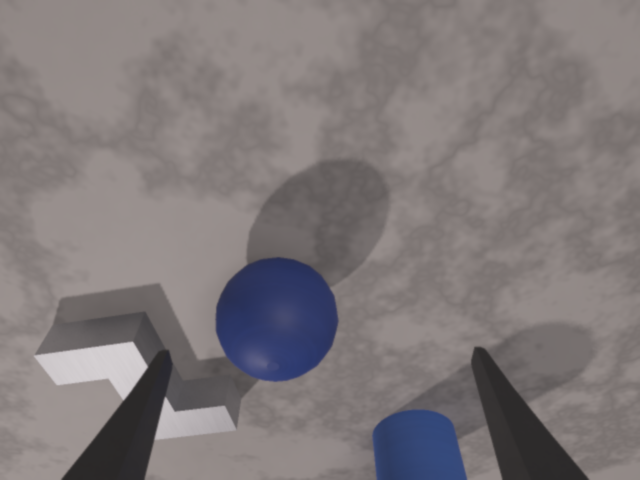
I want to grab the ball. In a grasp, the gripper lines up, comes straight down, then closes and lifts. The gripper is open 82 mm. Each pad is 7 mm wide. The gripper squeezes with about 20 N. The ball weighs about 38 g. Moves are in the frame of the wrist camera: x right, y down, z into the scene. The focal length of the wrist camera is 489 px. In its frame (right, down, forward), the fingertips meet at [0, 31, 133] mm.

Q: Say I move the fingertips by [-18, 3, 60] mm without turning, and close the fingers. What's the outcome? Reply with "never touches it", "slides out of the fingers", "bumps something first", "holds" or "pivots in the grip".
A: holds
